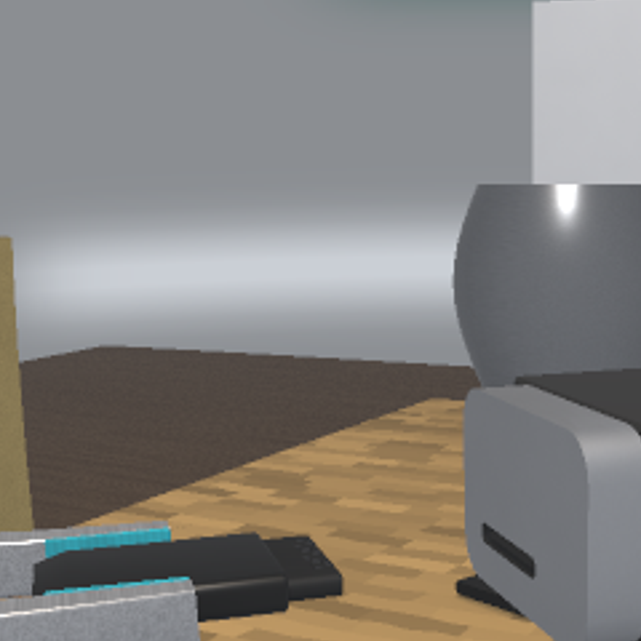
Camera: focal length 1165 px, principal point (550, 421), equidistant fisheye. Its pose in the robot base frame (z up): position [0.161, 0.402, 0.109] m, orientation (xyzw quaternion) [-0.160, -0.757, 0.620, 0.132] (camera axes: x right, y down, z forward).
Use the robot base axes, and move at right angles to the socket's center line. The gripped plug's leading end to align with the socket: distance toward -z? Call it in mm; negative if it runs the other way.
6.3

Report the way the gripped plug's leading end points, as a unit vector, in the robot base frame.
[-1.00, 0.00, 0.00]

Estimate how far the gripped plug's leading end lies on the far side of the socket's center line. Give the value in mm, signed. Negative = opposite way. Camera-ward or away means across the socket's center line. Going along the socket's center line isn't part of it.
-14.9

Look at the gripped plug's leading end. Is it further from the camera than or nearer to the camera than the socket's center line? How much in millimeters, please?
Nearer, 14.9 mm

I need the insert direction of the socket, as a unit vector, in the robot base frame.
[-1.00, 0.00, 0.00]

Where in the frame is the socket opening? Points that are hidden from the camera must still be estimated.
(507, 549)

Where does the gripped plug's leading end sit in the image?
(324, 563)

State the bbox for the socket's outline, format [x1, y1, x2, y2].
[482, 523, 535, 578]

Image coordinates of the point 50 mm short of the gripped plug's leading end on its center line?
(41, 593)

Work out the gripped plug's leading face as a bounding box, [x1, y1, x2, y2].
[307, 535, 344, 594]

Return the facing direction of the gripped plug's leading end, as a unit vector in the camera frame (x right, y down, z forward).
[0.91, -0.08, 0.40]

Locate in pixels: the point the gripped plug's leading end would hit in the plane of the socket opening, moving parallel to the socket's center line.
(534, 538)

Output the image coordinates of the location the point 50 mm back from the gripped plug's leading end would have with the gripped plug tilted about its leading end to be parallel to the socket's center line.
(41, 593)
